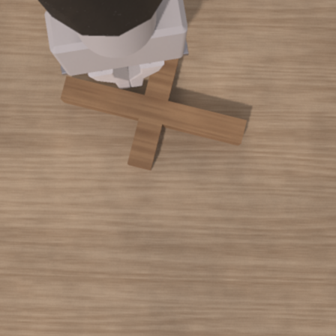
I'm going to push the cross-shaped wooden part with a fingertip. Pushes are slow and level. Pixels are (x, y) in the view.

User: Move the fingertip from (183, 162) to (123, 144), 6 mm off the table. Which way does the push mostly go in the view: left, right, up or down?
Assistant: left

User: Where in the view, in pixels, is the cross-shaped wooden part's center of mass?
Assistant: (153, 111)

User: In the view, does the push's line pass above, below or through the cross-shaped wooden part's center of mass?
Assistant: Below it

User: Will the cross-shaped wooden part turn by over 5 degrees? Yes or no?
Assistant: Yes
